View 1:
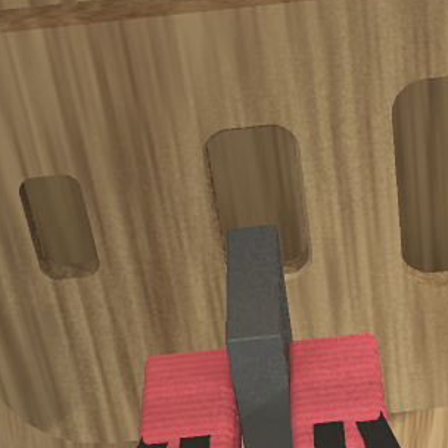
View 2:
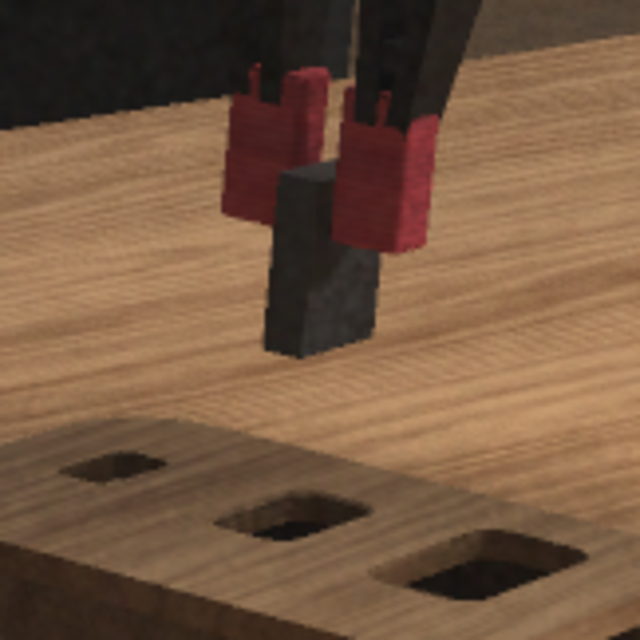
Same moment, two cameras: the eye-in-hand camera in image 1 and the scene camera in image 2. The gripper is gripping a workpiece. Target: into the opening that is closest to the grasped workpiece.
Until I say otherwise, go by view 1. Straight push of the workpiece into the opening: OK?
Yes. It's lined up and straight, so push it straight in.
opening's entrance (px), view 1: [259, 207]
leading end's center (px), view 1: [260, 286]
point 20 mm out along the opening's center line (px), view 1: [261, 293]
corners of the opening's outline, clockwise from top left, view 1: [202, 135], [293, 125], [311, 273], [228, 282]
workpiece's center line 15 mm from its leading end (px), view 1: [262, 363]
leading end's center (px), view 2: [317, 343]
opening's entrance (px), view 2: [292, 514]
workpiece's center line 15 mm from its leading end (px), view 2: [330, 221]
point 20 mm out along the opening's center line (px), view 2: [308, 353]
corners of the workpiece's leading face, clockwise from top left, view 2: [260, 349], [334, 328], [374, 338], [300, 360]
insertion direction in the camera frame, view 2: [-0.09, 0.96, 0.27]
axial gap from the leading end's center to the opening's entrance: 21.0 mm
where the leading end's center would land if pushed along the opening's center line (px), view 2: [301, 512]
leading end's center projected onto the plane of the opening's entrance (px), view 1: [258, 196]
